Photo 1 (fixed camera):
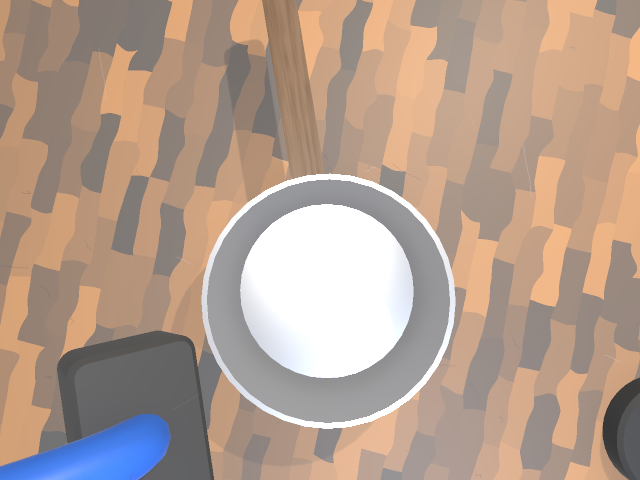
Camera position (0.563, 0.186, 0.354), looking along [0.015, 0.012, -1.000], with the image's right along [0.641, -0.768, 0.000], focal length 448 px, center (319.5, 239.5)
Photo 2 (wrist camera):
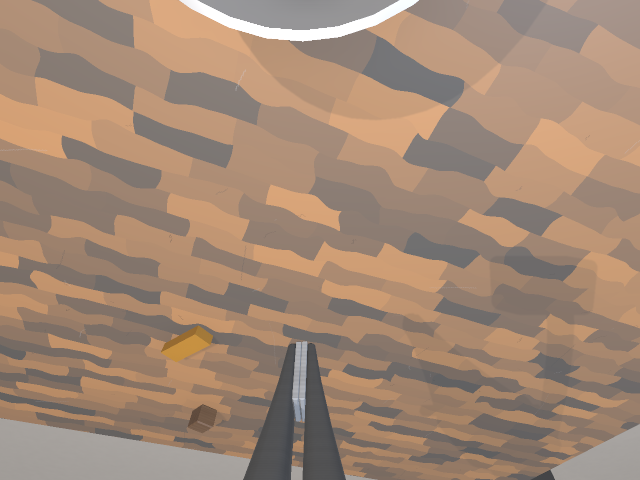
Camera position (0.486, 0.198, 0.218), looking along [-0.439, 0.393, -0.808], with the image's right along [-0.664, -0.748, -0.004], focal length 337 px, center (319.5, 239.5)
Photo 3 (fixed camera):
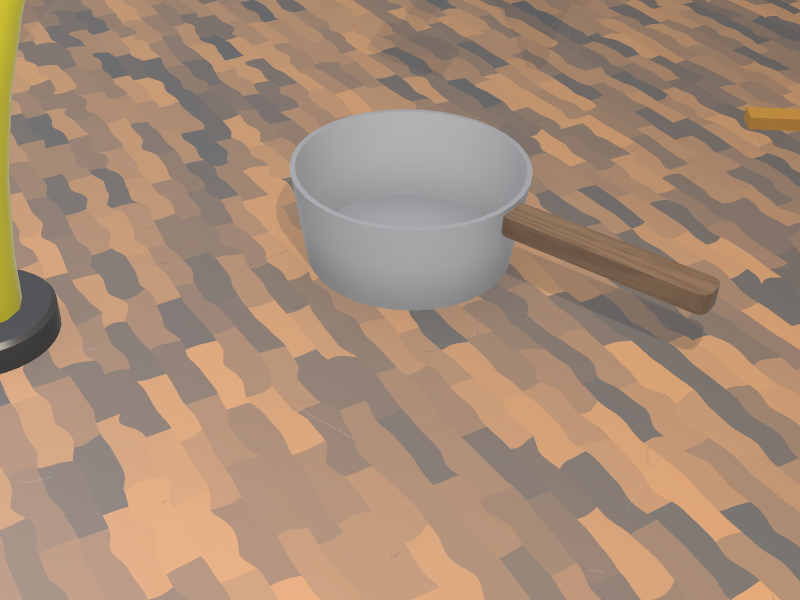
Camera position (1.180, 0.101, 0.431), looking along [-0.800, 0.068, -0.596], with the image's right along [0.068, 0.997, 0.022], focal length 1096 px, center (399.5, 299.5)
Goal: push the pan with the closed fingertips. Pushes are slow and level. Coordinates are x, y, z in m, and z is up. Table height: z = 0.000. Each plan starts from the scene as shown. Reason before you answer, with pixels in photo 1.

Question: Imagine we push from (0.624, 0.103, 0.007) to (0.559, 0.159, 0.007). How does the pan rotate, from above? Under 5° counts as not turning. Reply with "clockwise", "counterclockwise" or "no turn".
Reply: Center of mass: (325, 283)
Path: (452, 256) to (344, 274)
Looking along the push, its line passes 0.003 m right of the center of mass.
That leaves almost no lever to turn it.
Answer: no turn

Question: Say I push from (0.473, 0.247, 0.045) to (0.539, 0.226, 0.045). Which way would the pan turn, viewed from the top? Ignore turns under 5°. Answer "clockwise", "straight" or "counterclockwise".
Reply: Center of mass: (325, 283)
Path: (168, 291) to (253, 237)
Looking along the push, its line passes 0.055 m left of the center of mass.
Pushing on the left turns it clockwise.
Answer: clockwise
